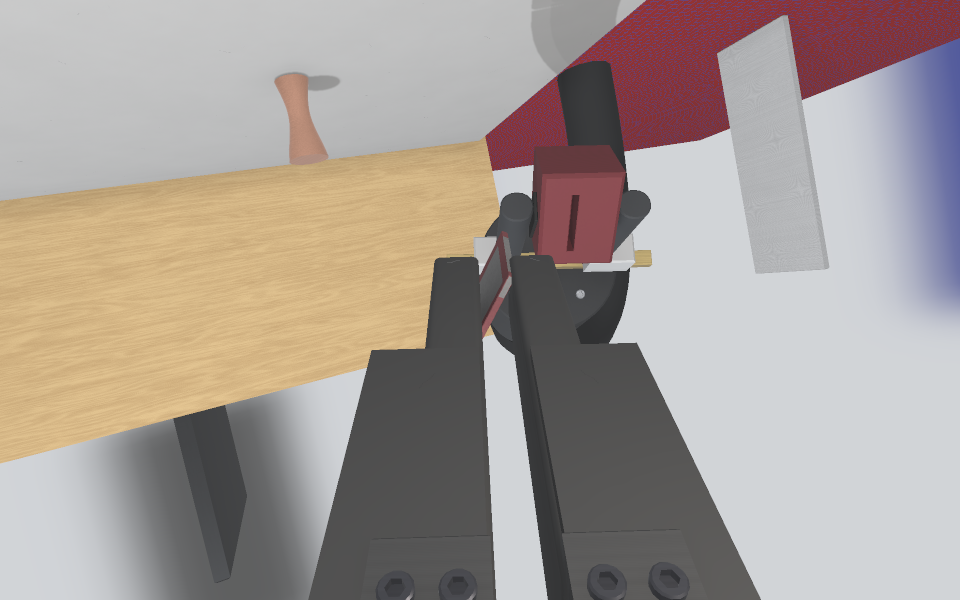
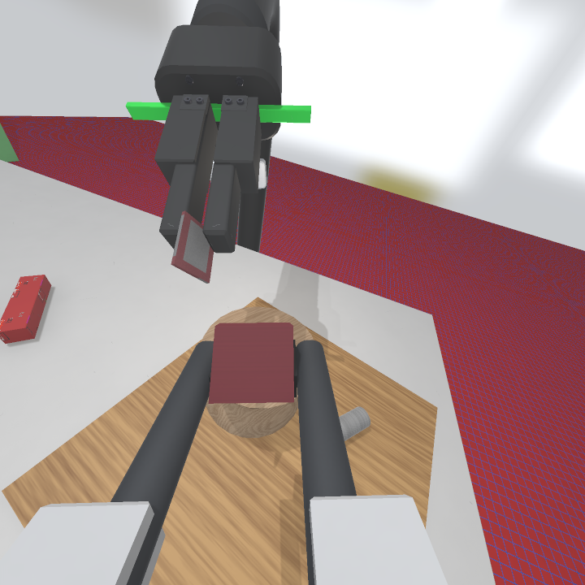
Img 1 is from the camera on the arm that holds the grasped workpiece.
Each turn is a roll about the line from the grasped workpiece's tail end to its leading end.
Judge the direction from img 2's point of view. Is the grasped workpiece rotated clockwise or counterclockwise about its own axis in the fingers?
Counterclockwise
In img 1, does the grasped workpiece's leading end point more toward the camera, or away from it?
Away
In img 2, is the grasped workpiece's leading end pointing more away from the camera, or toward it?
Toward
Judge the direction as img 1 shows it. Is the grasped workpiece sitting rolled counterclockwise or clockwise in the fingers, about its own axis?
Clockwise
